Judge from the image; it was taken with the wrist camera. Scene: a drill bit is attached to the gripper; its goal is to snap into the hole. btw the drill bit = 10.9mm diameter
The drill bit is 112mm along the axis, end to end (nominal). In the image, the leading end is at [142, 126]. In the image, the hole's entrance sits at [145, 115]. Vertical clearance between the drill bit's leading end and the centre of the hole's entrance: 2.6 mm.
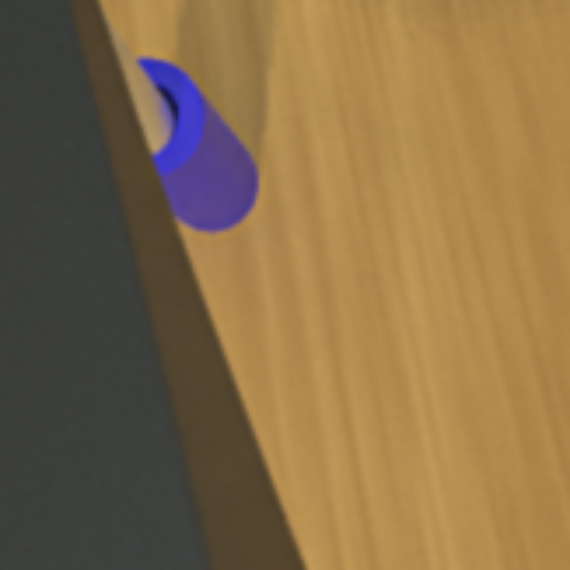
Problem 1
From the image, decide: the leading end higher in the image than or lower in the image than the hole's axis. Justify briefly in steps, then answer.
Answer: Leading end at [142, 126], hole at [145, 115]
Gap along the axis ≈ 2.6 mm
Pushed straight in, it lands at [145, 130]
Its miss has a component of 14.1 px toward the bottom of the picture
Scale that way ≈ 6.18 px/mm
Offset = 14.1 / 6.18 = 2.3 mm
So: Lower

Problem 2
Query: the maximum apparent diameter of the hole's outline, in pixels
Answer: 69 px

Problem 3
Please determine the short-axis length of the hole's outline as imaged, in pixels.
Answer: 67 px

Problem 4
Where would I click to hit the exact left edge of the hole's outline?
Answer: [111, 118]

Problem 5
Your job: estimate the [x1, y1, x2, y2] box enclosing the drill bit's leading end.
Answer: [116, 100, 168, 152]

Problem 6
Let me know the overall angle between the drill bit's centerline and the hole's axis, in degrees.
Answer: 8 deg
